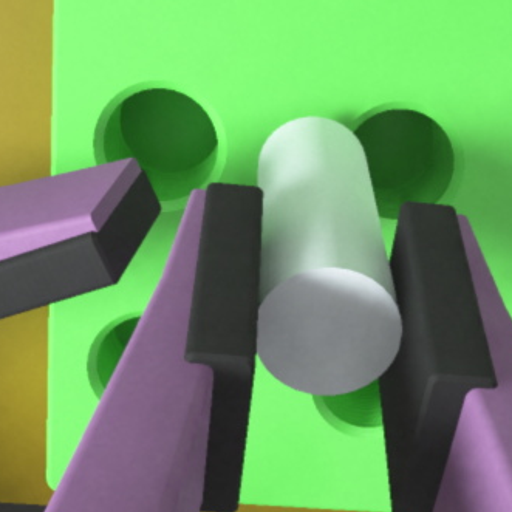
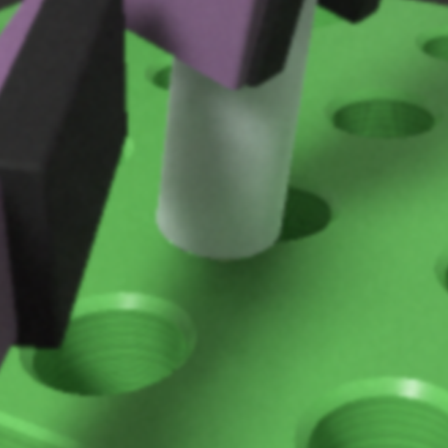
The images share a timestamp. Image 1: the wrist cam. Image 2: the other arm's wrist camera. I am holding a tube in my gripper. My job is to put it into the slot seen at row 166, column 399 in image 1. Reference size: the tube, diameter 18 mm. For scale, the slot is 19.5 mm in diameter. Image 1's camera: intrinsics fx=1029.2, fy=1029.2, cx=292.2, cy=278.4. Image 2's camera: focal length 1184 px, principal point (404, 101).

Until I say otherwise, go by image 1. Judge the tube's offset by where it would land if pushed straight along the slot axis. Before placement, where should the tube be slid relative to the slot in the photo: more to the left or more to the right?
It should be slid more to the right.
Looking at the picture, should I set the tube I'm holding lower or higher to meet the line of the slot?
lower
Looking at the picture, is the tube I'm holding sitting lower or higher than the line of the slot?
higher
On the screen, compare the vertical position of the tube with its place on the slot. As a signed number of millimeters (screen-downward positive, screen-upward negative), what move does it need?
+1 mm
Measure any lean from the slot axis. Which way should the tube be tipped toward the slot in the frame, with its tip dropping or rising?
dropping
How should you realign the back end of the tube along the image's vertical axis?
Tilt it up
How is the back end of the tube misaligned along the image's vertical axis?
Tilted down
